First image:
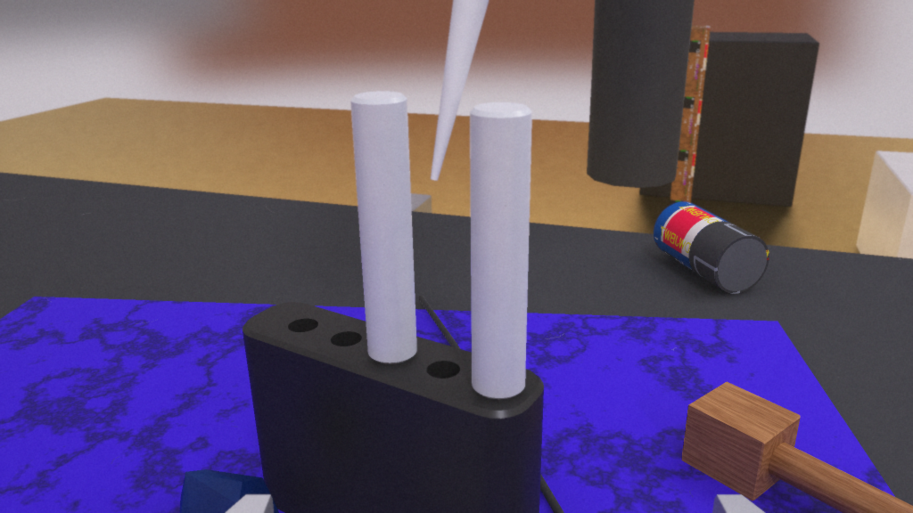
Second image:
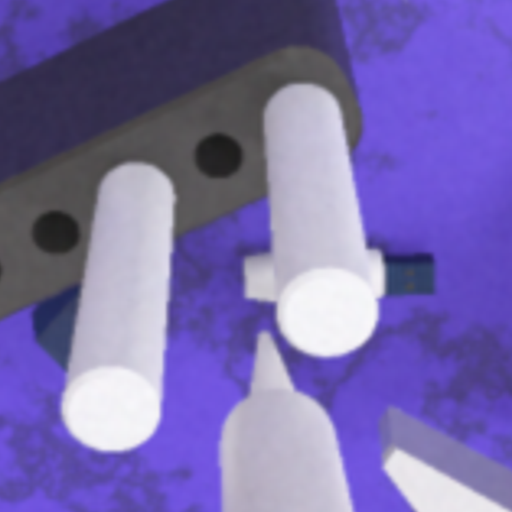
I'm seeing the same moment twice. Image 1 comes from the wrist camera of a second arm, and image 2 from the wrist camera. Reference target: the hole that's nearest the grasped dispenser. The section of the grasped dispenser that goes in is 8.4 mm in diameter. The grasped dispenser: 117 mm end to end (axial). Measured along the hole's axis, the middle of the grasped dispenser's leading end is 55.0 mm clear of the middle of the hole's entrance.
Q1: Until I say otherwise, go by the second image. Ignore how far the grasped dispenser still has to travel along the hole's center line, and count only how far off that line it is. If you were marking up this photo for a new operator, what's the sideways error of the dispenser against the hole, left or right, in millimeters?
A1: Right, 6.8 mm
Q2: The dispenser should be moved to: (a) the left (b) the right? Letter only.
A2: a
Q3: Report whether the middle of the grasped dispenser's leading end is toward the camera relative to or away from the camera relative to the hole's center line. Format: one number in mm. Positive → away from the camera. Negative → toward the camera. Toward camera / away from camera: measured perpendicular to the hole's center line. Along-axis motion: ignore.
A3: 5.2
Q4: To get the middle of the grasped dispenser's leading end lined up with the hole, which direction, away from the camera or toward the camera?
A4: Toward
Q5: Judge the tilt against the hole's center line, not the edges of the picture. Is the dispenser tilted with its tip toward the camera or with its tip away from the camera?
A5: It's tilted 15° with its tip away from the camera.
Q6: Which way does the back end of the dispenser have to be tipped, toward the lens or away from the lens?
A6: Away from the lens
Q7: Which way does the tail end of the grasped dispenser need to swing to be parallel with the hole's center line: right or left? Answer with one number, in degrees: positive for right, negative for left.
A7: -1
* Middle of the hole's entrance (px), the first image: x=443, y=369
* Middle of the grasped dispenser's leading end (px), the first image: x=434, y=179
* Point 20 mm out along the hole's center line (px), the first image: x=441, y=301
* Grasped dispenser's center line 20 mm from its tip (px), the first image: x=452, y=91
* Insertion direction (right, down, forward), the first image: [0.01, 0.93, 0.38]
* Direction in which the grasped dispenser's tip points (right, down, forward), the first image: [-0.21, 0.95, 0.25]
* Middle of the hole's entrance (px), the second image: x=218, y=156
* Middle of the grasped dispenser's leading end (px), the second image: x=264, y=336
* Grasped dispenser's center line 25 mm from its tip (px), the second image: x=271, y=388
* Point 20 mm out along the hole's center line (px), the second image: x=218, y=204
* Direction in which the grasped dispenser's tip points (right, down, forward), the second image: [-0.01, -0.08, 1.00]
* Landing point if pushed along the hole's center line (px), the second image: x=256, y=181
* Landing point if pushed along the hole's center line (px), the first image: x=439, y=386
